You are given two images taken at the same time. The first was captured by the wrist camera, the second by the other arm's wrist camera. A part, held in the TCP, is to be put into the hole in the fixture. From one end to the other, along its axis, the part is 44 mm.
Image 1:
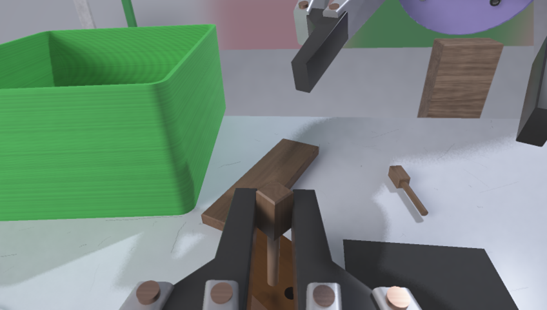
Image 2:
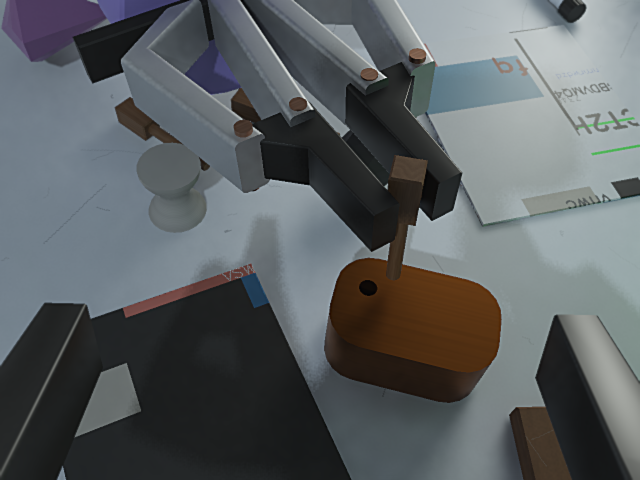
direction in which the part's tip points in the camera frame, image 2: [0.02, 0.58, 0.81]
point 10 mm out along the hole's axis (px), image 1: (291, 275)
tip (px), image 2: (393, 274)
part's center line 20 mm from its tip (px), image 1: (273, 245)
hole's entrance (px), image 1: (291, 293)
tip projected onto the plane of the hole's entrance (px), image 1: (273, 289)

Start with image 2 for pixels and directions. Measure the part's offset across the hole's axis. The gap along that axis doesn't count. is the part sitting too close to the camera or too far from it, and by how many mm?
too far from the camera, 3.7 mm
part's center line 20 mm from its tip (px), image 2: (399, 231)
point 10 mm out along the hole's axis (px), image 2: (372, 269)
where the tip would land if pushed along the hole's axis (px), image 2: (390, 282)

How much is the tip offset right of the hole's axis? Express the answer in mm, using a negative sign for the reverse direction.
5.8

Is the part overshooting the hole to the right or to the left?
right
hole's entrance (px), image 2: (368, 287)

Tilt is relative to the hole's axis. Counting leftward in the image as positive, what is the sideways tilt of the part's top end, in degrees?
4.4°
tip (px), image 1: (272, 281)

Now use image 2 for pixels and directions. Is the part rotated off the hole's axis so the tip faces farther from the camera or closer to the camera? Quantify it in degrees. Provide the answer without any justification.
0.1° closer

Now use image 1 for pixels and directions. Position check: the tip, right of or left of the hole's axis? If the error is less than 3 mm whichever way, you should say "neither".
left

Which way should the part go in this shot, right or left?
It should go right.

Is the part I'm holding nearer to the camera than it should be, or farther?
It's farther than it should be.

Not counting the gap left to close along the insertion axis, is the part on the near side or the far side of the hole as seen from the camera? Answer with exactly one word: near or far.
far
